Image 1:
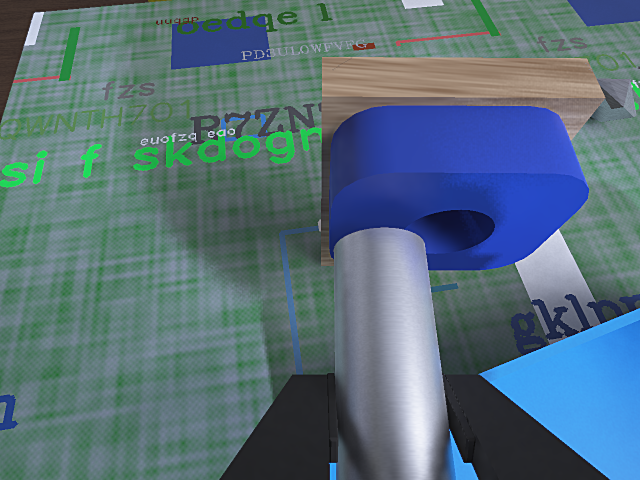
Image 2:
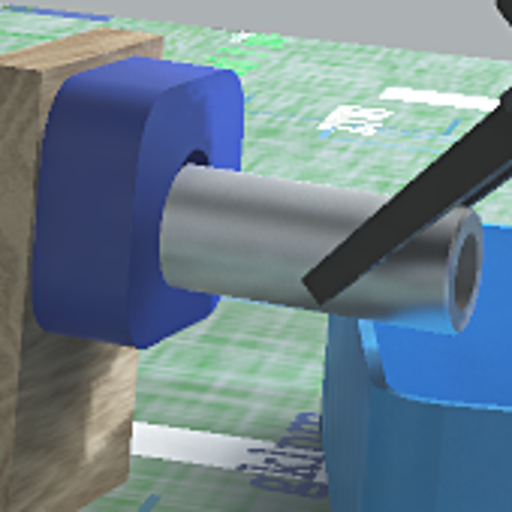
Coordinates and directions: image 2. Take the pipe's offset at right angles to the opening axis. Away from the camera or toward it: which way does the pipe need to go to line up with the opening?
away

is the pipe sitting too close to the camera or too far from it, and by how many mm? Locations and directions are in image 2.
too close to the camera, 16 mm

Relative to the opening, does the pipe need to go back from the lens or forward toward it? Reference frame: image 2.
Back from the lens, 16 mm.

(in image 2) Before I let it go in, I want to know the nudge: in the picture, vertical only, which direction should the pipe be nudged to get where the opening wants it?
Up
